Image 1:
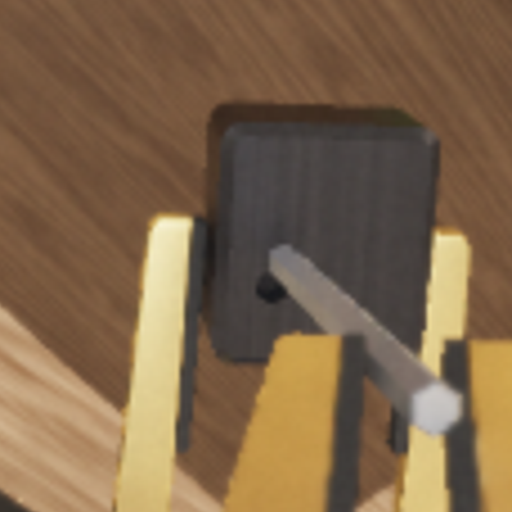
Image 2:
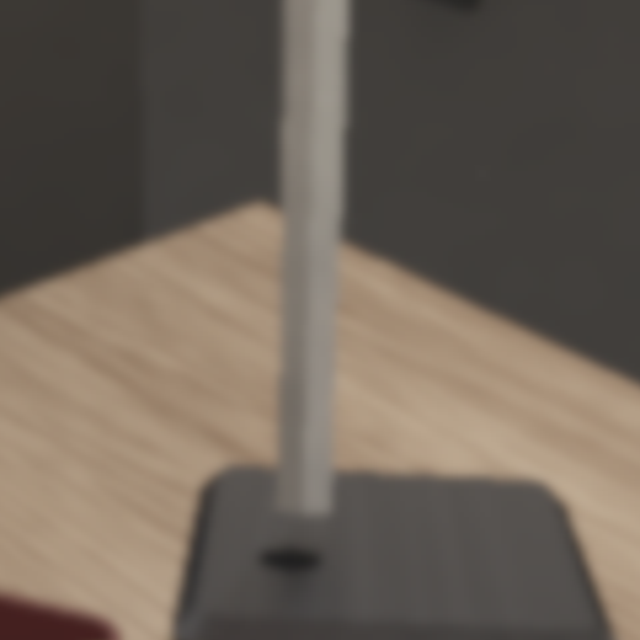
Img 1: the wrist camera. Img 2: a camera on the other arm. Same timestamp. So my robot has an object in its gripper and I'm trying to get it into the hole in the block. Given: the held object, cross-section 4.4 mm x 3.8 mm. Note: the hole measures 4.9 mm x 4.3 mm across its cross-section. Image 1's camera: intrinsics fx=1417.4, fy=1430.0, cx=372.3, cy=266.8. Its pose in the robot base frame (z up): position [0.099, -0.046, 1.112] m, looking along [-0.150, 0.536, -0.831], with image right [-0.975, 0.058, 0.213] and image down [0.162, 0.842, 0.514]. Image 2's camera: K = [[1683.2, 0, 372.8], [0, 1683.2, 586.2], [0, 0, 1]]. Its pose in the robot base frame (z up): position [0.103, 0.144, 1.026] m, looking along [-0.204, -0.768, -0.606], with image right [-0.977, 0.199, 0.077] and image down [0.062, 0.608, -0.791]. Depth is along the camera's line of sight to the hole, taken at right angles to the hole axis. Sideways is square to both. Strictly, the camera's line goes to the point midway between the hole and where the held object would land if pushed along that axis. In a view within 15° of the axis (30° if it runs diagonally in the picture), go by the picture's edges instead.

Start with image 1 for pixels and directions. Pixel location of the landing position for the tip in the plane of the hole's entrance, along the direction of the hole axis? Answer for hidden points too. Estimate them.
[280, 256]

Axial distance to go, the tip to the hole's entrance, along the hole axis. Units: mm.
1.9 mm

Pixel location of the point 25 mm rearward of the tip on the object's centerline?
[318, 295]

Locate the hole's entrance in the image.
[273, 286]

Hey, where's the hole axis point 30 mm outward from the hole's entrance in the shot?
[316, 367]

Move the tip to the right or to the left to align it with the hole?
Left

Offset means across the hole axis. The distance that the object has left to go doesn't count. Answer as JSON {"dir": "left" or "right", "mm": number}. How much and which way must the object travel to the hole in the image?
{"dir": "left", "mm": 2.8}

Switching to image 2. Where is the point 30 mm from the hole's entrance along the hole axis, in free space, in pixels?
[309, 104]

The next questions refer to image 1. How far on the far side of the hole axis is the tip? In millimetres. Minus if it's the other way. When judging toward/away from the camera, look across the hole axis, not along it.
-3.0

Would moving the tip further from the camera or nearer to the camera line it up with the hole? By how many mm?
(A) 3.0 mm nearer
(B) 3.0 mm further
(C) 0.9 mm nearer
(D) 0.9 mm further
B

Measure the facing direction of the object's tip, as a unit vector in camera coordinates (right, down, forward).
[-0.22, -0.16, 0.96]

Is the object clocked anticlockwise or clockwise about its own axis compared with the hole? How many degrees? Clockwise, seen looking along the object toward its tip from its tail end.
Hard to tell from this view: somewhere between 25 degrees clockwise and 7 degrees anticlockwise. I'd look again from closer, or from another side.

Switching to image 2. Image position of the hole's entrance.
[290, 559]

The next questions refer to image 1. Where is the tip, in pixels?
[283, 260]

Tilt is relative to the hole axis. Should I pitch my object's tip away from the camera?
No.

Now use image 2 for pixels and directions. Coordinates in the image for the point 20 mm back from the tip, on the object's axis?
[311, 219]

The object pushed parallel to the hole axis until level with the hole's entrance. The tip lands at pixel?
[302, 538]

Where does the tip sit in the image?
[303, 512]
